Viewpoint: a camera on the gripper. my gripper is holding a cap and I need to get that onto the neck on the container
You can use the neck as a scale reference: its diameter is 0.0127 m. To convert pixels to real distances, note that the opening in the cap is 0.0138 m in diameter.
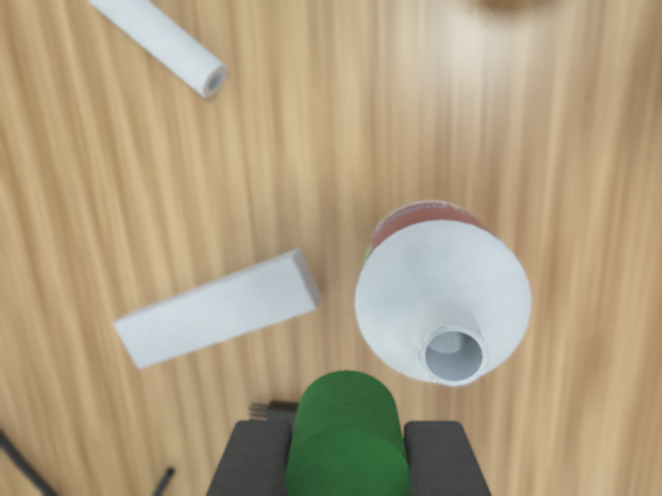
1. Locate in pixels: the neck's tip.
[453, 356]

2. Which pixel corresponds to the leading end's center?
[347, 413]

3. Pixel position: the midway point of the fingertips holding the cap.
[347, 453]

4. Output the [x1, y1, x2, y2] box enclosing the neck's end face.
[418, 325, 489, 386]

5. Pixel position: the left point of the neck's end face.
[418, 356]

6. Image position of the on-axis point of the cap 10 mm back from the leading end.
[347, 458]

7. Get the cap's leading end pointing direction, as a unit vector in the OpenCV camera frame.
[0.04, -0.23, 0.97]

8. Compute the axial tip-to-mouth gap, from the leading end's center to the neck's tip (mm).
11

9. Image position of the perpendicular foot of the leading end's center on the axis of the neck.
[463, 393]

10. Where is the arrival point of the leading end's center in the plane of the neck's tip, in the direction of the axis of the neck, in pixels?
[354, 375]

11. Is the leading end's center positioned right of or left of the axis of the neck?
Left

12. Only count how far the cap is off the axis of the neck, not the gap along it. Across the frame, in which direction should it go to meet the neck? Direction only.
right

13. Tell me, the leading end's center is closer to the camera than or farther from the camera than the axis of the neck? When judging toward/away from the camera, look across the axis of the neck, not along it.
Farther

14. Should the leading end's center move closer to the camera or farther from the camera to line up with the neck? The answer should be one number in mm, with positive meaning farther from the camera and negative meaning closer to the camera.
-5

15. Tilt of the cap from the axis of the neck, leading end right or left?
Left

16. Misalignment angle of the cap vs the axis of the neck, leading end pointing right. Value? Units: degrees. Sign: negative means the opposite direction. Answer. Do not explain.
-7
